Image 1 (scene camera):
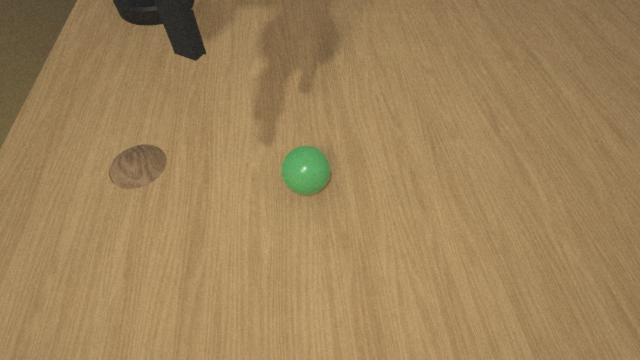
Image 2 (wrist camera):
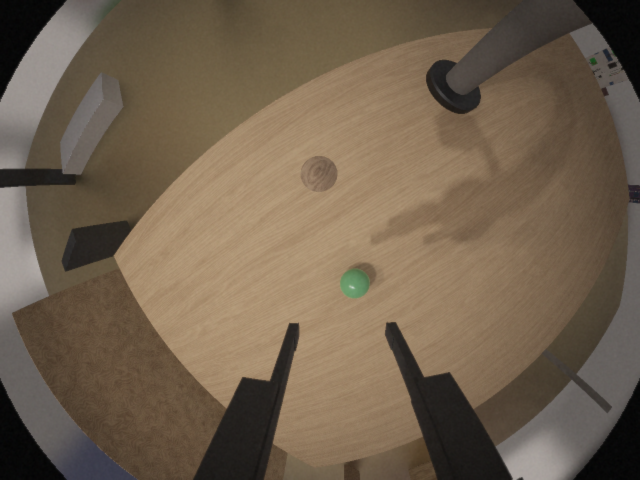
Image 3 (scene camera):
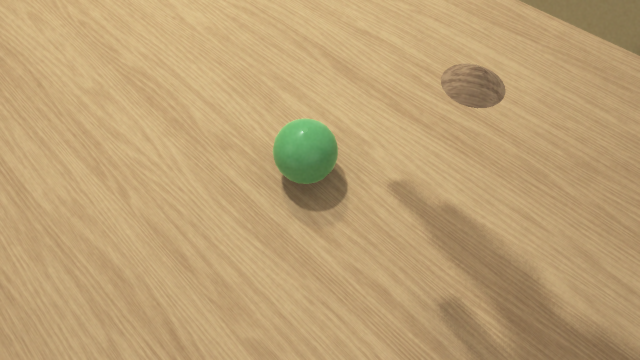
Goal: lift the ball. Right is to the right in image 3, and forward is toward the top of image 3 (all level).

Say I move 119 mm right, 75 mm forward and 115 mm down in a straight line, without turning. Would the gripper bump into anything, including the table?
No.
